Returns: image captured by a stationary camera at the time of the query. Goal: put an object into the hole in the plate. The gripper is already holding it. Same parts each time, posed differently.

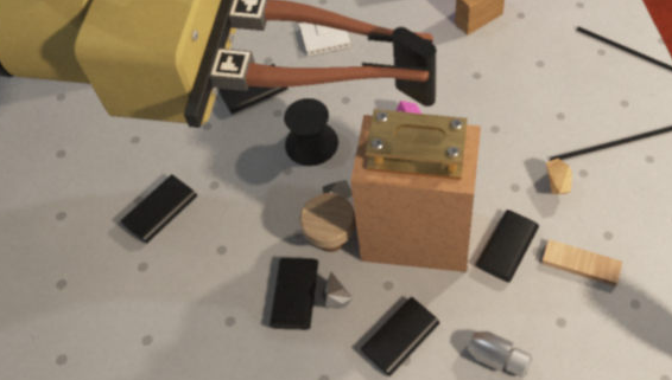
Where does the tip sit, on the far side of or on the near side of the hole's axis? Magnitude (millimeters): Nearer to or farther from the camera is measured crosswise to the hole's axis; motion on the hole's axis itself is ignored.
far side, 13 mm

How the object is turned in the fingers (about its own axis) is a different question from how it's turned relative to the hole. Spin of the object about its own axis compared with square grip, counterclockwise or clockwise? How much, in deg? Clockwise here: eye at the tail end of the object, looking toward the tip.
clockwise, 30.2°

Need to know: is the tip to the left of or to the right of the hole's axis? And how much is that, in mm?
left, 2 mm

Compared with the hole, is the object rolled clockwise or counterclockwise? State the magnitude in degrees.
clockwise, 30.2°

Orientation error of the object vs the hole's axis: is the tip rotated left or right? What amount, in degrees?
right, 0.3°

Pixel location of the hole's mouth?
(420, 134)

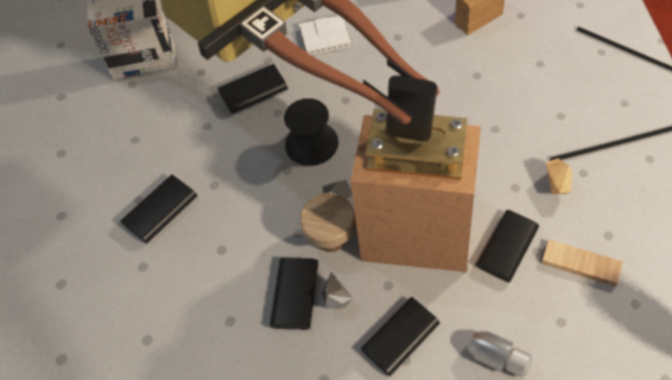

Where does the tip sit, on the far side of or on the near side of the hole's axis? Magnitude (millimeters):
far side, 1 mm

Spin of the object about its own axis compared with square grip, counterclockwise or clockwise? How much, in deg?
counterclockwise, 31.4°

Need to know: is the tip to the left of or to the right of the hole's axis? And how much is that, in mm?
left, 6 mm

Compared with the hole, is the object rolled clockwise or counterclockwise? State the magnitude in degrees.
clockwise, 2.3°

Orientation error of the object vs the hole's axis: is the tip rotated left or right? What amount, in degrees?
left, 3.9°

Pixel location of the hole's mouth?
(420, 134)

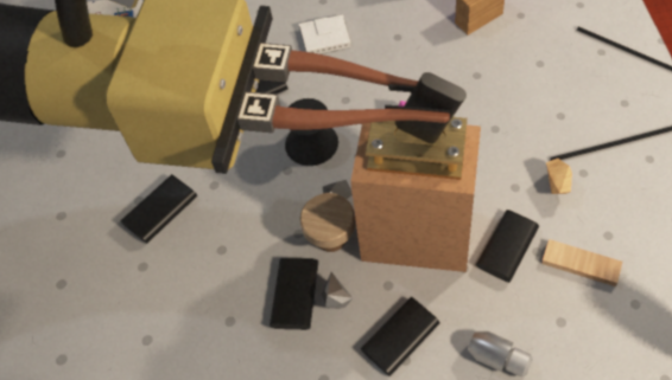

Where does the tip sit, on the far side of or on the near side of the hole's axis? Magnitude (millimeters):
0 mm

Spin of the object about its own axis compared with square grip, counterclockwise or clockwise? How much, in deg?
clockwise, 11.3°

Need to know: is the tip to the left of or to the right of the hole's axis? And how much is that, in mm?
left, 2 mm

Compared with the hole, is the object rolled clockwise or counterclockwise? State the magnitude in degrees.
clockwise, 11.4°

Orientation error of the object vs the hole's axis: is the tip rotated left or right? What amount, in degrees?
left, 18.6°

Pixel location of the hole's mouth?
(420, 134)

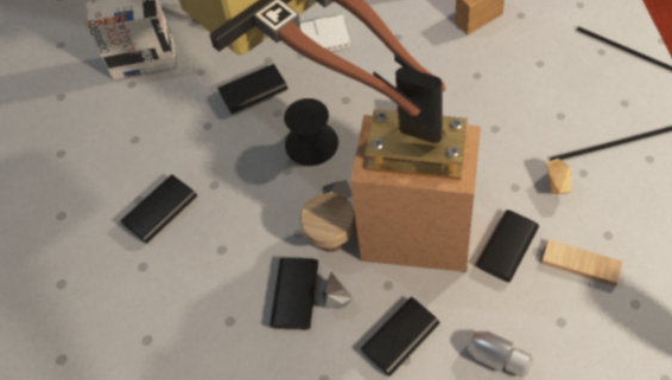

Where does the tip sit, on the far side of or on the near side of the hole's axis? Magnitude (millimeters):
0 mm

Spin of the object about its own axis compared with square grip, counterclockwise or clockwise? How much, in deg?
counterclockwise, 20.1°

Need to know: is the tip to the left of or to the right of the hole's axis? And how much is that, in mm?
0 mm

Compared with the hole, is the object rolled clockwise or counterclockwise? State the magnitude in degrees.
clockwise, 16.0°

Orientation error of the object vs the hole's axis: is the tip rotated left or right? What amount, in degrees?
right, 1.1°

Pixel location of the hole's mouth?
(420, 134)

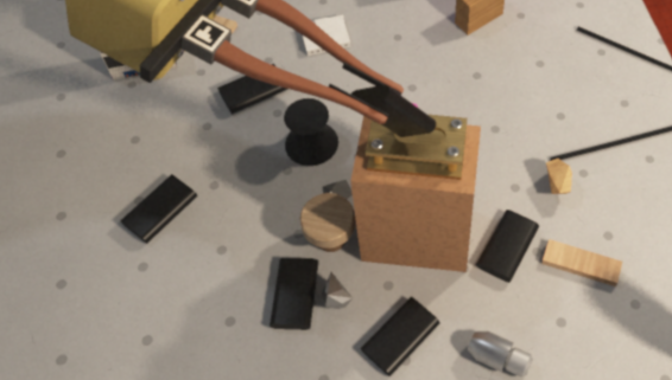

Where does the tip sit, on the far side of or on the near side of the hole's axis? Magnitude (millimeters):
0 mm

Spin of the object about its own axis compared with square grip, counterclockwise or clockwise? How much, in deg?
counterclockwise, 8.3°

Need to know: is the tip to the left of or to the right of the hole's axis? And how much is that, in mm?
left, 2 mm

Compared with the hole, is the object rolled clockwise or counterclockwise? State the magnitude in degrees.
clockwise, 1.9°

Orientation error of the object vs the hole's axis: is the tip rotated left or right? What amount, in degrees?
right, 32.1°

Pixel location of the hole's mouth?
(420, 134)
